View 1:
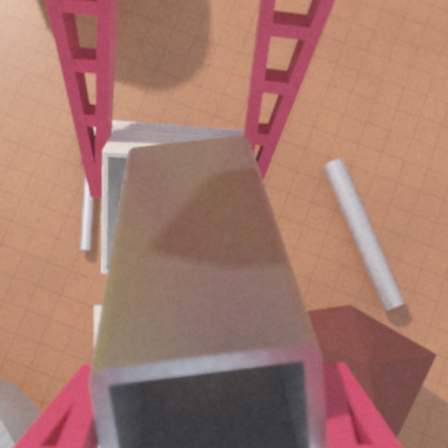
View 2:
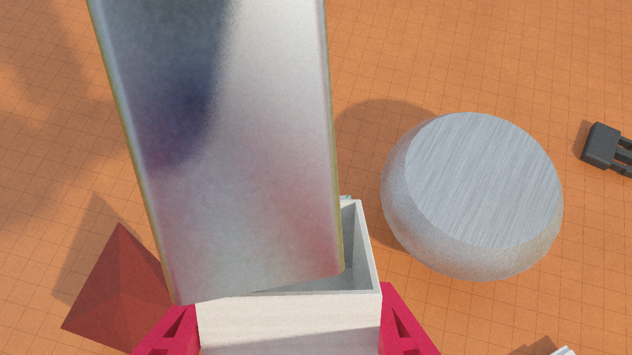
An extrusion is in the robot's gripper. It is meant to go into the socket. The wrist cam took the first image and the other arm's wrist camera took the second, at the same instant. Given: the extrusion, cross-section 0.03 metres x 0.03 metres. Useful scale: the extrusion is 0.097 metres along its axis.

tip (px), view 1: (194, 198)
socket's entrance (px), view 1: (168, 218)
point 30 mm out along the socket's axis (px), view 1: (155, 268)
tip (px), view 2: (252, 239)
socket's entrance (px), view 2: (289, 241)
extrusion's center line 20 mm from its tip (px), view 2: (236, 146)
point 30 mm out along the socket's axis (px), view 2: (286, 110)
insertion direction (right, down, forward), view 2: [-0.01, 0.88, 0.48]
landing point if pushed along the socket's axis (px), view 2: (254, 268)
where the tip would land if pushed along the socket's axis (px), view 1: (196, 189)
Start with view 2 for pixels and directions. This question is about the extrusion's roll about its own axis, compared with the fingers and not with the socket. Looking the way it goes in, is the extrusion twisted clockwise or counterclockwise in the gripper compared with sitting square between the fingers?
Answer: It's twisted counterclockwise in the gripper.
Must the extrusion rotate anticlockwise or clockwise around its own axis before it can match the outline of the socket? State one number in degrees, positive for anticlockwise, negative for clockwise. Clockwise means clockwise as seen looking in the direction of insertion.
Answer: -9
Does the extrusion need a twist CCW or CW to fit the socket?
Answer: It needs a 9° twist CW.
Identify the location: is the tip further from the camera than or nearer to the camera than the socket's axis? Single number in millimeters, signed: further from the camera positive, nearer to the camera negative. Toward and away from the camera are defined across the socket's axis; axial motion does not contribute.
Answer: -8.3
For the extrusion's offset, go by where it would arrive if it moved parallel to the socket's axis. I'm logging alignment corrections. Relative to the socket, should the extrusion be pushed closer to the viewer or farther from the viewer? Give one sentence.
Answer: It should be pushed farther from the viewer.
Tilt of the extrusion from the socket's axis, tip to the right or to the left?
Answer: right
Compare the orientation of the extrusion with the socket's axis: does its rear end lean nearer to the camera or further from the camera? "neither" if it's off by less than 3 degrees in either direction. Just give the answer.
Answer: neither
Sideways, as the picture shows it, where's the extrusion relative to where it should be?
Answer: Too far left
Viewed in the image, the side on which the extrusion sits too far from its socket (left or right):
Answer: Left
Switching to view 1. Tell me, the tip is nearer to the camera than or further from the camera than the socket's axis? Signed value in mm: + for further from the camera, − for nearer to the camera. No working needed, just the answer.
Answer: -9.6
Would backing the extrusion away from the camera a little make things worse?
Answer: No
